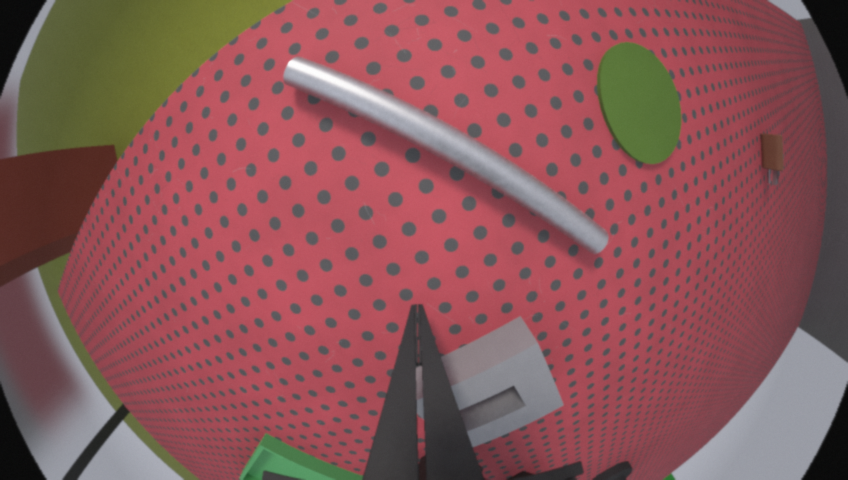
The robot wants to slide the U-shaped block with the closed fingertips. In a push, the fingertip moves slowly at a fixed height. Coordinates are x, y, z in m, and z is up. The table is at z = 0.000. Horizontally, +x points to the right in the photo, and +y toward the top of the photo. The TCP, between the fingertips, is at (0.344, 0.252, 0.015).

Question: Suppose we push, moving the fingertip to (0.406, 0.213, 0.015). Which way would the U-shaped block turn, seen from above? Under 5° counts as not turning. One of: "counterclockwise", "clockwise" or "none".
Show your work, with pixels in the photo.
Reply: The push goes from (417, 306) to (514, 354).
In the photo, it goes mostly right.
The center of mass is at (494, 390).
The push's line passes above the center of mass.
Pushing right, above the center of mass, turns it clockwise.
Answer: clockwise

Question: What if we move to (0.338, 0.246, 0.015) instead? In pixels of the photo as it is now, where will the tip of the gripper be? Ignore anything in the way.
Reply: (405, 315)
